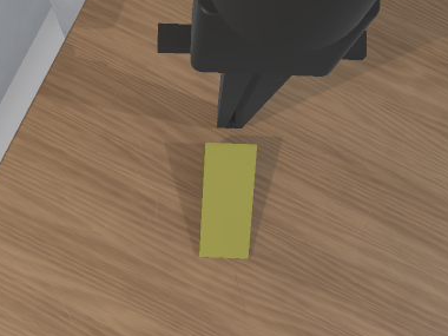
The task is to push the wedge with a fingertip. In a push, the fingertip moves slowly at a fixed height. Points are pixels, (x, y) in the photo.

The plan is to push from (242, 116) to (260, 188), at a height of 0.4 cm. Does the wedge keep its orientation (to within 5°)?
No.
